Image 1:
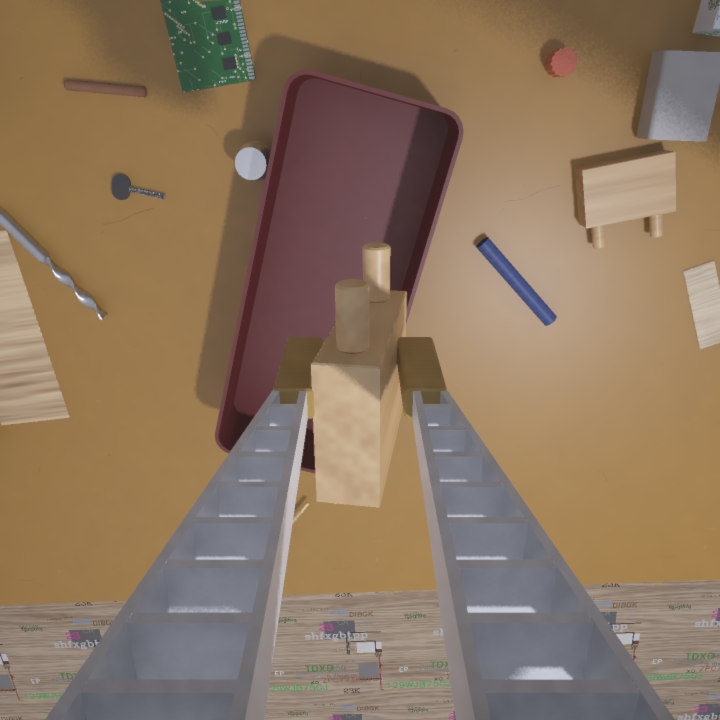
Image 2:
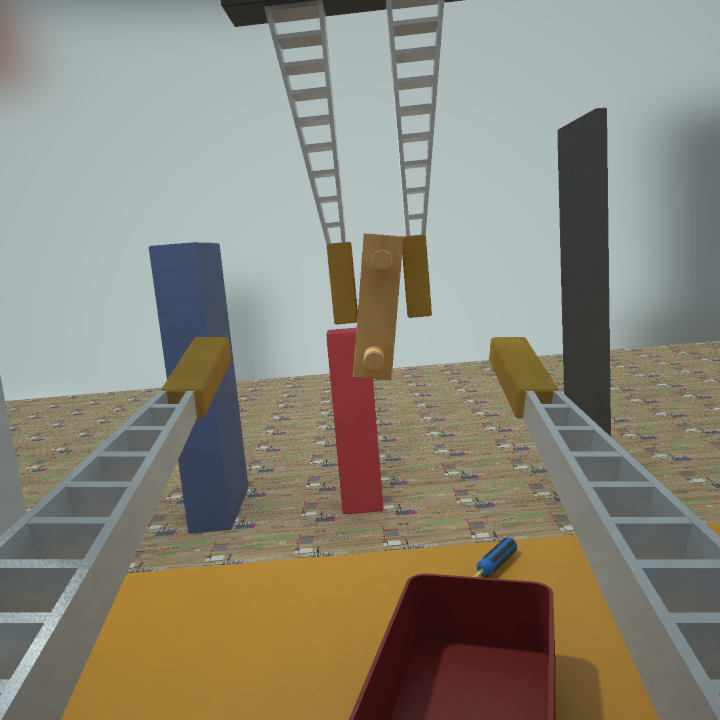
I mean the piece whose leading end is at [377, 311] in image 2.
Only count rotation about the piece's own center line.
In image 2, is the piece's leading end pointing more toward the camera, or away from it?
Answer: Toward
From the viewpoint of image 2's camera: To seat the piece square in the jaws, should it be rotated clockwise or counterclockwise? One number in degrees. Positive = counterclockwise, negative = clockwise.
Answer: 10
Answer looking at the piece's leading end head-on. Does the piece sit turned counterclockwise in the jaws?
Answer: No
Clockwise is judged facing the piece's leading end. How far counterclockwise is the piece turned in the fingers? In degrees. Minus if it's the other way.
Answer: -10
